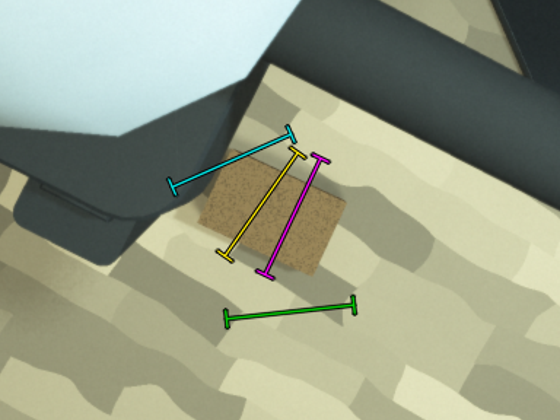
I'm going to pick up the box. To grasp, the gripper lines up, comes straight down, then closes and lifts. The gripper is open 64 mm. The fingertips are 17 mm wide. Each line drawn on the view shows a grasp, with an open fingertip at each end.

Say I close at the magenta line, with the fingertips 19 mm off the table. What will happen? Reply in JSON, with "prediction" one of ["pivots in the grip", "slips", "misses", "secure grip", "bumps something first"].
{"prediction": "secure grip"}
